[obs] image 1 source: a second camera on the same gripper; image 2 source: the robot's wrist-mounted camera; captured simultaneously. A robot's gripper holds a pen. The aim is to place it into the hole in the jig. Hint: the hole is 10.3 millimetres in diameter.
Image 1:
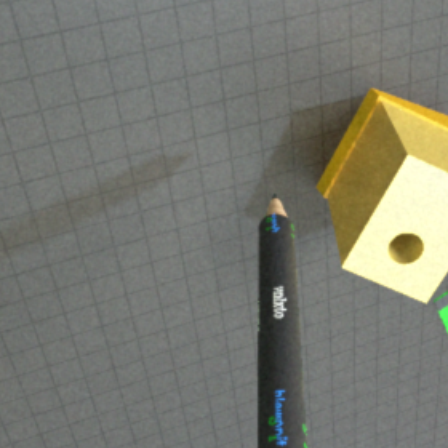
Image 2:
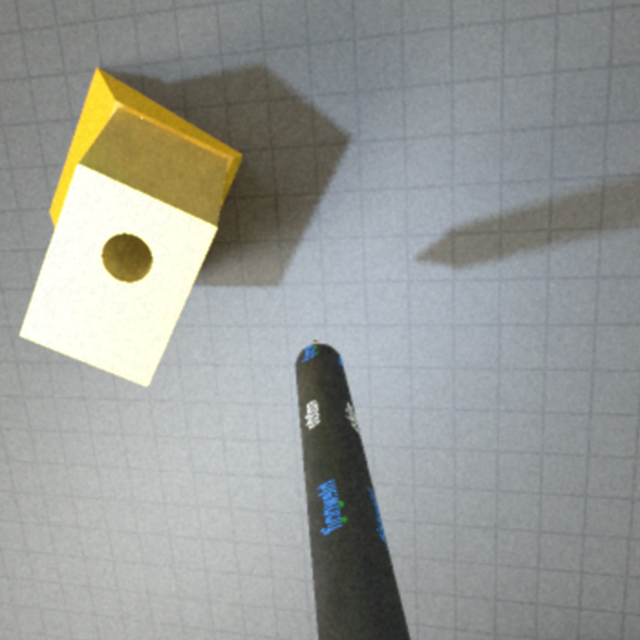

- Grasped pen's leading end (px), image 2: (315, 342)
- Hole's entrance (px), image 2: (127, 258)
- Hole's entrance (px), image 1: (405, 248)
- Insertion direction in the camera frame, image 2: [0.00, -0.56, 0.83]
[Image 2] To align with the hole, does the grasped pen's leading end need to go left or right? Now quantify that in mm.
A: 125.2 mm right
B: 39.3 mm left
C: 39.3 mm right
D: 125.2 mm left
B
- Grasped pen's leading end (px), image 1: (275, 194)
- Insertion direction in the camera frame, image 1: [0.00, -0.42, 0.91]
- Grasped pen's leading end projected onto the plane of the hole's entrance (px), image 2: (314, 339)
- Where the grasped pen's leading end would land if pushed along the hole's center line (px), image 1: (274, 192)
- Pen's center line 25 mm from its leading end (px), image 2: (321, 382)
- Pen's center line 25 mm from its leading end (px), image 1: (276, 250)
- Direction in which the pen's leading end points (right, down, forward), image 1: [0.00, -0.55, 0.83]
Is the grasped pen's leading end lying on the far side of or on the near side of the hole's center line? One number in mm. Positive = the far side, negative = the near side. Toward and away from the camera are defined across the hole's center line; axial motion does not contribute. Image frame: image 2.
11.7
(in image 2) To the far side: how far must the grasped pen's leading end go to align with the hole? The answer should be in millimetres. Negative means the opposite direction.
-11.7
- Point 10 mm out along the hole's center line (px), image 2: (119, 277)
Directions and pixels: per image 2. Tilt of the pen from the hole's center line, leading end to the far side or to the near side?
Far side
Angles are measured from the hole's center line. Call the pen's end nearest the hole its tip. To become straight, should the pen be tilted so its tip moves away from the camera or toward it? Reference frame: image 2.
It should be tilted so its tip moves toward the camera.
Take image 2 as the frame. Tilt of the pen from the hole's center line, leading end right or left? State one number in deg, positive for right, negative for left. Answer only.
1
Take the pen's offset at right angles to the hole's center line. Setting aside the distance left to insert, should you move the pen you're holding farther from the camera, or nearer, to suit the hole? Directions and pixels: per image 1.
Farther
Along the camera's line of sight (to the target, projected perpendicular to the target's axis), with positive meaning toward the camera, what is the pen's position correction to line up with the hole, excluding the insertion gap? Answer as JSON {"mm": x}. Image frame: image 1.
{"mm": -25.9}
